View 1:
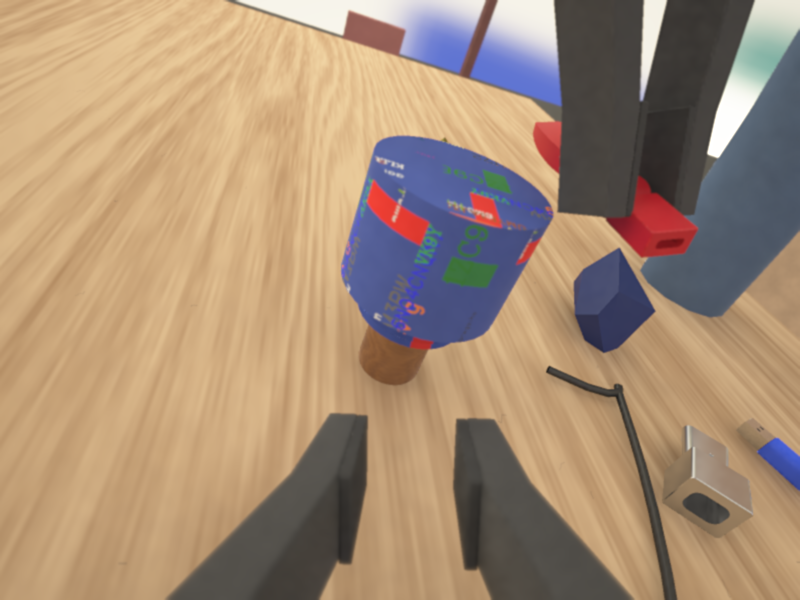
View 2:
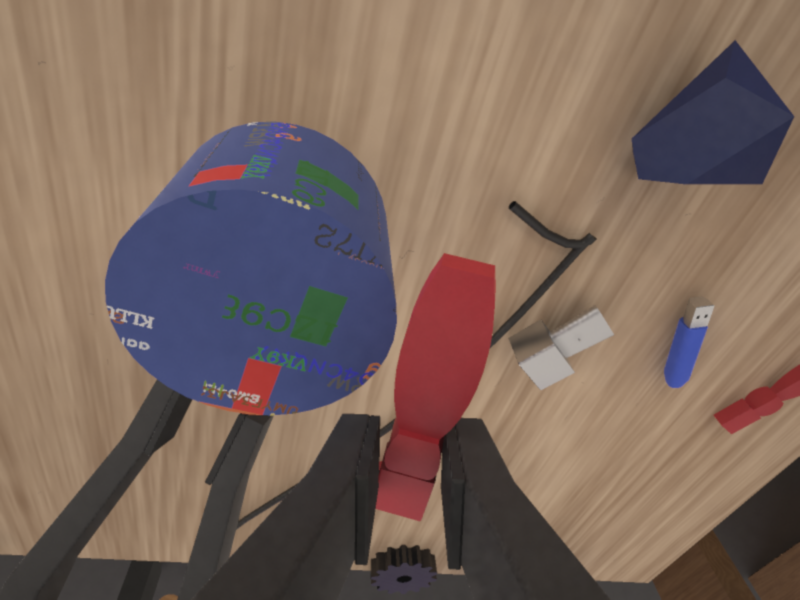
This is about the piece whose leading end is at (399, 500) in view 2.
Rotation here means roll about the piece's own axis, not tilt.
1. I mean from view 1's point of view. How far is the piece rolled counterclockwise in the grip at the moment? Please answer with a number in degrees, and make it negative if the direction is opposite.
9
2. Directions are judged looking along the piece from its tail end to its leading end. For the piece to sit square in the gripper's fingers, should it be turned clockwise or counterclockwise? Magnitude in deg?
counterclockwise, 9°
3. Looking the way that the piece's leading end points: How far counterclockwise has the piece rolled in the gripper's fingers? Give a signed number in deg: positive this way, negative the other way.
-9
